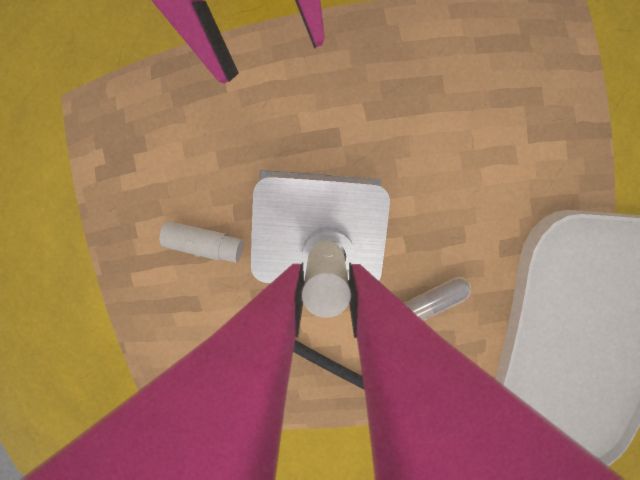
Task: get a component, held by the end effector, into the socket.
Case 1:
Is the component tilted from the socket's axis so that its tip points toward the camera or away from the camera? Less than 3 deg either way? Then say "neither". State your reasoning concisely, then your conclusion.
If it were straight, the component would be seen about 17° from end-on
It's seen about 16° from end-on
Its rear end leans 17 - 16 = 1° toward the camera, so its tip points away from the camera
=> neither
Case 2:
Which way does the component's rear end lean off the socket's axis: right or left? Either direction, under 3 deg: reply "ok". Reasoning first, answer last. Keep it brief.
Tip at [326, 254]
50 mm back along its center line: [326, 292]
If it were straight, that would be at [331, 293]
The difference has a component of 4.8 px left
At about 2.7 px/mm, that's 4.8 / 2.7 = 1.8 mm
Its rear end leans asin(1.8 / 50) = 2° that way, so its tip points right
=> ok
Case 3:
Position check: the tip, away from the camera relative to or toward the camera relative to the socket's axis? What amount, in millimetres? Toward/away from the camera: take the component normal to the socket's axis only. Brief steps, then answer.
Tip at [326, 254], socket at [328, 257]
Gap along the axis ≈ 0.4 mm
Pushed straight in, it lands at [326, 254]
Its miss has a component of 3.6 px toward the camera
Scale that way ≈ 1.9 px/mm
Offset = 3.6 / 1.9 = 1.9 mm
=> toward, 1.9 mm
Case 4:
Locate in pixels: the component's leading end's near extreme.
[324, 240]
